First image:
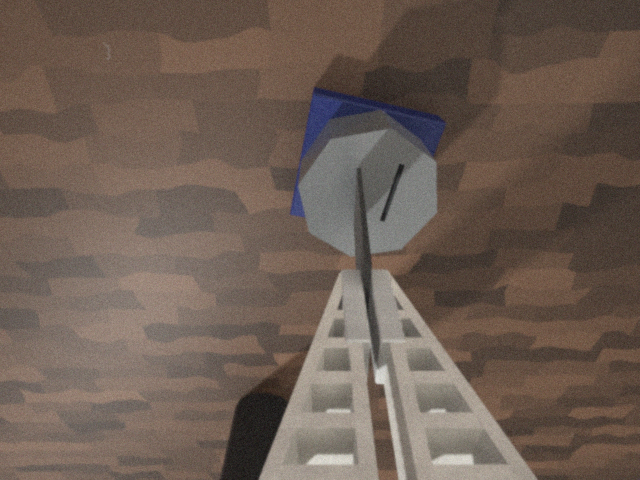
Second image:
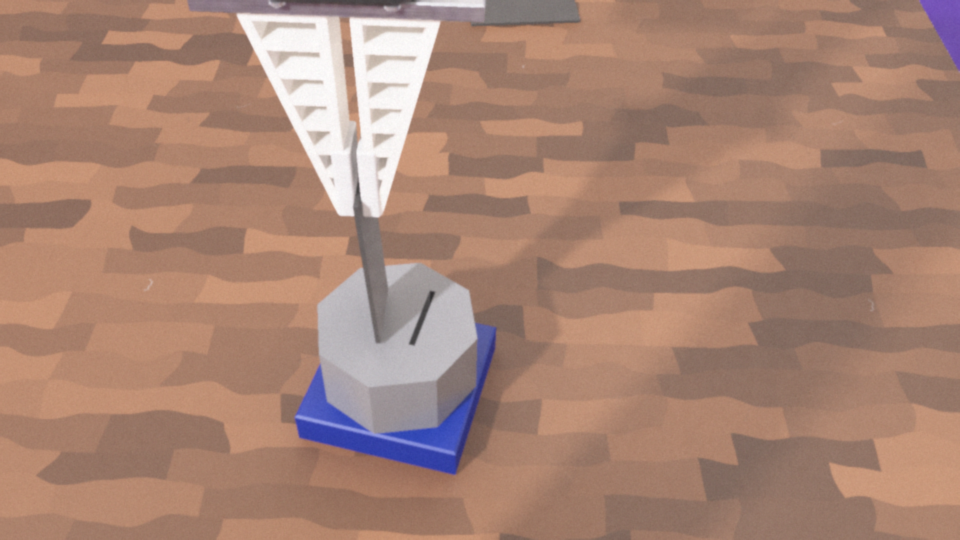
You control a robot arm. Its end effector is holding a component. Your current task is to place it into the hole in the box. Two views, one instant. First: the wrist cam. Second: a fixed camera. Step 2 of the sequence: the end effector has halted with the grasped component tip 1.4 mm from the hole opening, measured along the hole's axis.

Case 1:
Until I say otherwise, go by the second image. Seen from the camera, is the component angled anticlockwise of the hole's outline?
Yes

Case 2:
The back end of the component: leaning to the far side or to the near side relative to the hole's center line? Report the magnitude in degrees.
far side, 1°

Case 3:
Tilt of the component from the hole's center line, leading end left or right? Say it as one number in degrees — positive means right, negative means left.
2

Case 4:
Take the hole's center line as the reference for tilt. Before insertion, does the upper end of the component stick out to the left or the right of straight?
left

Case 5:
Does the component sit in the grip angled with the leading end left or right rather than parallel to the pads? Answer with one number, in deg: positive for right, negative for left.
3

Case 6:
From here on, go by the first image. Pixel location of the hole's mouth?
(391, 194)

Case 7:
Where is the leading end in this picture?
(357, 197)

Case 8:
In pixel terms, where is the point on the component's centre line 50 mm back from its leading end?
(361, 255)

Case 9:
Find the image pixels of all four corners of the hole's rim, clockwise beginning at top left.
(399, 163), (404, 164), (384, 221), (379, 220)

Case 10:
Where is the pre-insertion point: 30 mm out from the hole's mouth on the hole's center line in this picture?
(402, 224)

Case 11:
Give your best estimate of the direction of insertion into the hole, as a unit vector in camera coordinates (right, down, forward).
[0.00, -0.54, 0.84]

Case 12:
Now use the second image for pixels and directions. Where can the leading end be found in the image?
(382, 315)

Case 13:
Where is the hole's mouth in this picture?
(422, 317)

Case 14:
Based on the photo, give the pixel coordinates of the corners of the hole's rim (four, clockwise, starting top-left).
(429, 290), (435, 291), (414, 345), (408, 344)

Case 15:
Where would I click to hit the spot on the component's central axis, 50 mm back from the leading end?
(369, 231)

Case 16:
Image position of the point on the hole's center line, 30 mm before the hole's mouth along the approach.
(420, 269)

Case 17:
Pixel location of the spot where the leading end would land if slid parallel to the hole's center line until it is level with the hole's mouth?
(382, 317)

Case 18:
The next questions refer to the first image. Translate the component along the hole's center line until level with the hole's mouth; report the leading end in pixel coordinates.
(356, 196)
